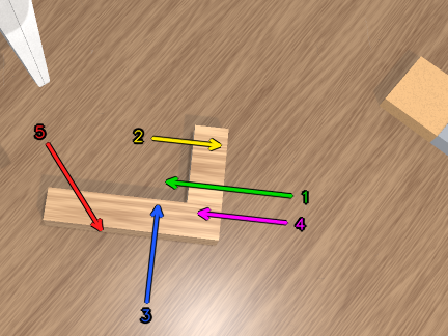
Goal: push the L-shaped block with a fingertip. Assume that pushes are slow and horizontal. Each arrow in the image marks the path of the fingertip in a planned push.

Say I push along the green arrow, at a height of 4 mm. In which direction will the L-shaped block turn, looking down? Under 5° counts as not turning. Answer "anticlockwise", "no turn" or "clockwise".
anticlockwise
